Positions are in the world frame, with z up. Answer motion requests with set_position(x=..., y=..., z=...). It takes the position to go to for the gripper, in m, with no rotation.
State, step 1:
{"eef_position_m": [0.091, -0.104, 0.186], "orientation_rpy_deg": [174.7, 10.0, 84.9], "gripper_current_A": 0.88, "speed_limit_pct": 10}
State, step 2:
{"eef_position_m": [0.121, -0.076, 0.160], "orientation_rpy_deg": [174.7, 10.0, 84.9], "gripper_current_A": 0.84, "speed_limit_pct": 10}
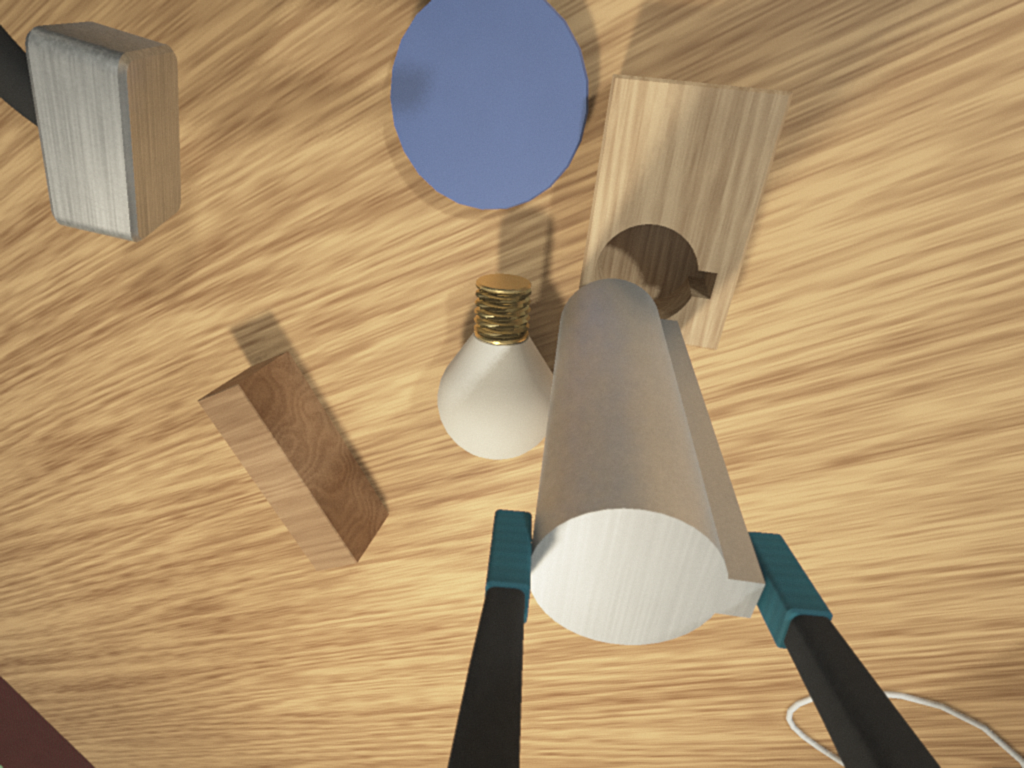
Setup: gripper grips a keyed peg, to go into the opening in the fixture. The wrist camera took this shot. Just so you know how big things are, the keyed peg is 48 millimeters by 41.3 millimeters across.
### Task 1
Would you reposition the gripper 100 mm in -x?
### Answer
set_position(x=0.021, y=-0.076, z=0.160)
